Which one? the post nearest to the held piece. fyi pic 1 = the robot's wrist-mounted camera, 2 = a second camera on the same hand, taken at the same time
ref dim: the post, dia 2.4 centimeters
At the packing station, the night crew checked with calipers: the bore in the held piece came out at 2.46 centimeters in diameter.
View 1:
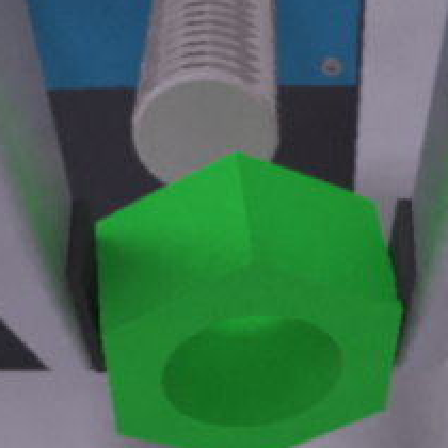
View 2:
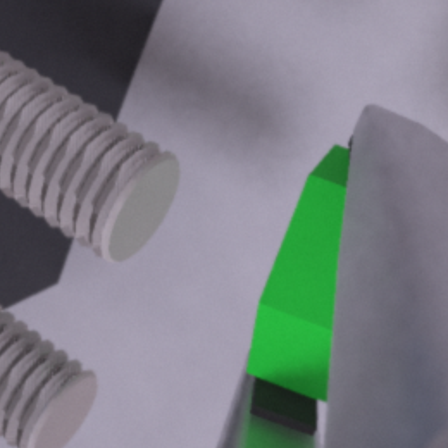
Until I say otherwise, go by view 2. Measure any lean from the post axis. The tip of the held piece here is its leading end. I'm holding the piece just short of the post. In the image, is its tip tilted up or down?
Down
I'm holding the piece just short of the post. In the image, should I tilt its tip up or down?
Up
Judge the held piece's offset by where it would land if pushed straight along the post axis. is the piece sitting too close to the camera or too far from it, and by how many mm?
too far from the camera, 1.6 mm
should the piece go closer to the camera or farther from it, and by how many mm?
closer to the camera, 1.6 mm
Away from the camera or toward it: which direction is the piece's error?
Away from the camera.
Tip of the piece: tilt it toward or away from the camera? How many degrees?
Away, 5°
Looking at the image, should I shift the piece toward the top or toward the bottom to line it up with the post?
Shift it toward the bottom of the image.
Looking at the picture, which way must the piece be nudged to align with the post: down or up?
Down
